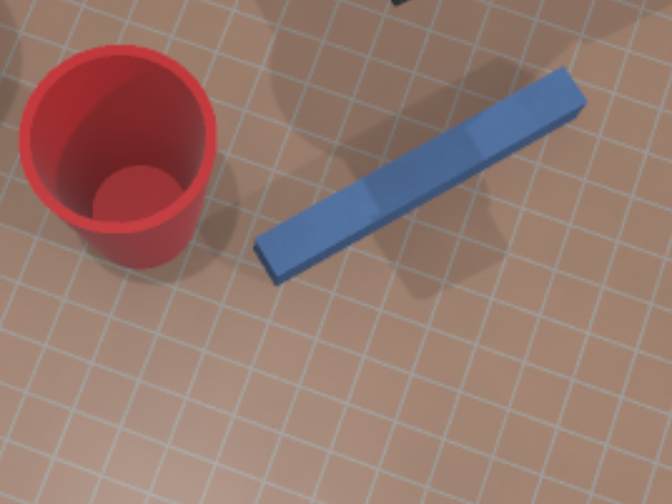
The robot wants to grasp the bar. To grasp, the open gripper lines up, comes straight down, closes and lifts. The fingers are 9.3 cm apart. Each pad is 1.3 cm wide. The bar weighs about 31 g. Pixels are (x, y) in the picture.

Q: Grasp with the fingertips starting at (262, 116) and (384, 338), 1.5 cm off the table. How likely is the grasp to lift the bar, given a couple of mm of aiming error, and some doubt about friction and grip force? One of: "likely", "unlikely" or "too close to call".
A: too close to call
